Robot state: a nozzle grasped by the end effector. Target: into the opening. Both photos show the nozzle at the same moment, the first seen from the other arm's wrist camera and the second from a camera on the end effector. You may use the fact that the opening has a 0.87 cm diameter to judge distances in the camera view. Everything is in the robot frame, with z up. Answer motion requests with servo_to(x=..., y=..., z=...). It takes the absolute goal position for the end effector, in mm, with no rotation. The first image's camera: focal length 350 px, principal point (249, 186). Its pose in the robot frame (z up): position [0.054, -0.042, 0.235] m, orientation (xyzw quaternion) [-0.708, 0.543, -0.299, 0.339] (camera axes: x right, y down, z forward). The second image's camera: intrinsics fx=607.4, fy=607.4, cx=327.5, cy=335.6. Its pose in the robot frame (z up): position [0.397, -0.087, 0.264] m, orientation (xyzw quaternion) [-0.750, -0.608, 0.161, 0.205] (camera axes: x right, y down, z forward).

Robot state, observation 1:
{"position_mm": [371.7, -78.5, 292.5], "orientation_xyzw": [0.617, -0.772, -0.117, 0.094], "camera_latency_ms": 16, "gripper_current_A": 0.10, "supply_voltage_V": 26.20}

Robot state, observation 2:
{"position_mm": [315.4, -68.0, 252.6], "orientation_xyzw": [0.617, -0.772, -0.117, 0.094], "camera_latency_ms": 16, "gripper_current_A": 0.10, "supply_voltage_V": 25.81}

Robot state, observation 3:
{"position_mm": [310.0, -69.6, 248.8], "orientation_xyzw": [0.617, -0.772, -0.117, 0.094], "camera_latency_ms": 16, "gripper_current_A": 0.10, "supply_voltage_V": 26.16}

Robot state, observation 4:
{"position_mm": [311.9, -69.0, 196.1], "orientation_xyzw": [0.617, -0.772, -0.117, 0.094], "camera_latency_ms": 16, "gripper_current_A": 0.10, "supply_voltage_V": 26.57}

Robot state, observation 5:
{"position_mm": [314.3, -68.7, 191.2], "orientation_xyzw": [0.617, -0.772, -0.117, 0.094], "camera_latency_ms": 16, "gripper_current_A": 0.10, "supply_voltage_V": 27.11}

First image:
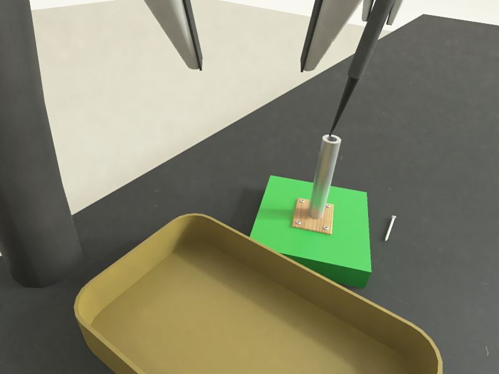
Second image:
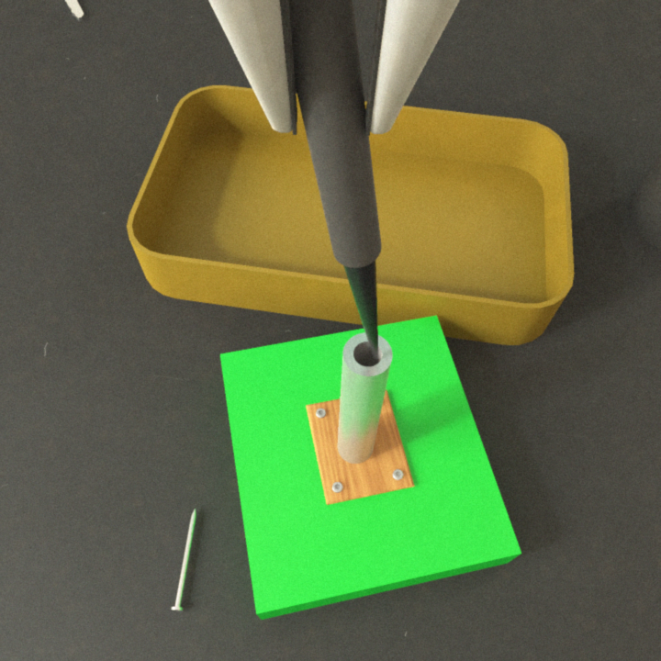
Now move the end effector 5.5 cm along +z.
servo_to(x=314.3, y=-68.7, z=246.2)
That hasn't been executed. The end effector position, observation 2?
[315.4, -68.0, 252.6]
